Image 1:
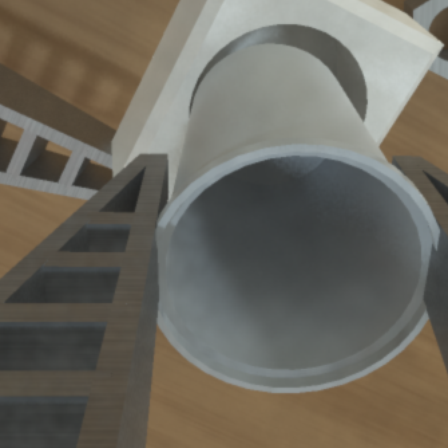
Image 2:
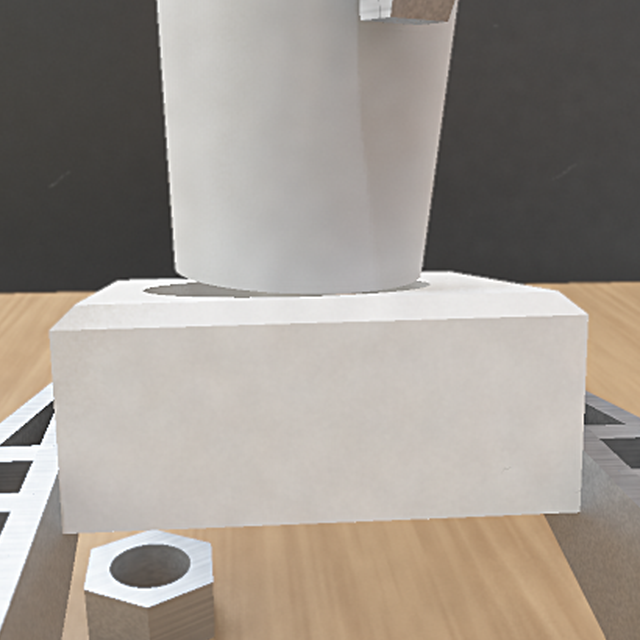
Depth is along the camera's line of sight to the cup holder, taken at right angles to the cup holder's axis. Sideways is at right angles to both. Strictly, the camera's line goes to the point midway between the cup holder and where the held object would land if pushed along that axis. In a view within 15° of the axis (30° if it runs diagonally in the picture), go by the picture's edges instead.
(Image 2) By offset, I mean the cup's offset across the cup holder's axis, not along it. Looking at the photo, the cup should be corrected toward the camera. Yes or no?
No
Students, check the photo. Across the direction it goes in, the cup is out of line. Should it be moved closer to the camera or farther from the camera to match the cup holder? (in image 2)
Farther
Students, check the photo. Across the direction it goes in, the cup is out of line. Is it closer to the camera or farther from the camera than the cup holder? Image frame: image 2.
Closer
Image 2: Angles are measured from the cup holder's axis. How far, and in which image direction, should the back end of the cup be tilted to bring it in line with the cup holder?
3° to the left
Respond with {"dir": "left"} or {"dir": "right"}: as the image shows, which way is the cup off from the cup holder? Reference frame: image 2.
{"dir": "right"}
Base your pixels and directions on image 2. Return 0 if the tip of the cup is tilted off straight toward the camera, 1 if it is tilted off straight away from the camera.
1
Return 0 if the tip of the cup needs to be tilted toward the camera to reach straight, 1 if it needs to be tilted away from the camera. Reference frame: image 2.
0
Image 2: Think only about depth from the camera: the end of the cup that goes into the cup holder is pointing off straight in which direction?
Away from the camera
